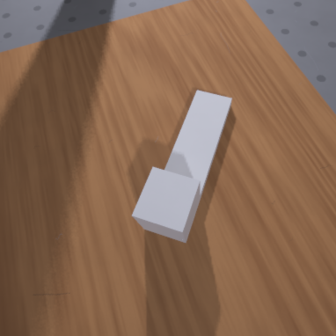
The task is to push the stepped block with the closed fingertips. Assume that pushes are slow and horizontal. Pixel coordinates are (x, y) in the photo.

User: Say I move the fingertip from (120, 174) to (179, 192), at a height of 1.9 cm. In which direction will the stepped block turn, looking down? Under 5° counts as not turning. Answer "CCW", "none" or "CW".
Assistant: CCW
